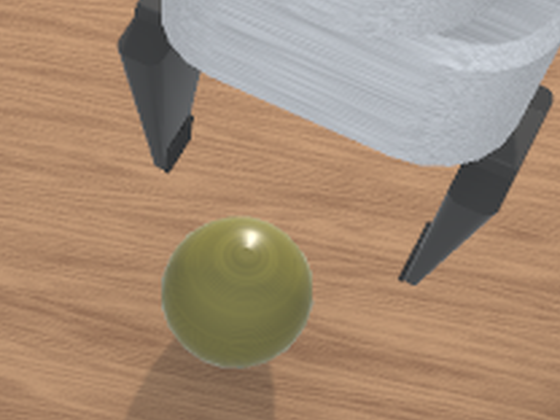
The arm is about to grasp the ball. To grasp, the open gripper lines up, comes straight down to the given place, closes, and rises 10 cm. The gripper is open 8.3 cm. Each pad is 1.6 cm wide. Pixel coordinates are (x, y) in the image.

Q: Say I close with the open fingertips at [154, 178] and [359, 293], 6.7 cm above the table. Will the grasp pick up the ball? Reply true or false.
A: false
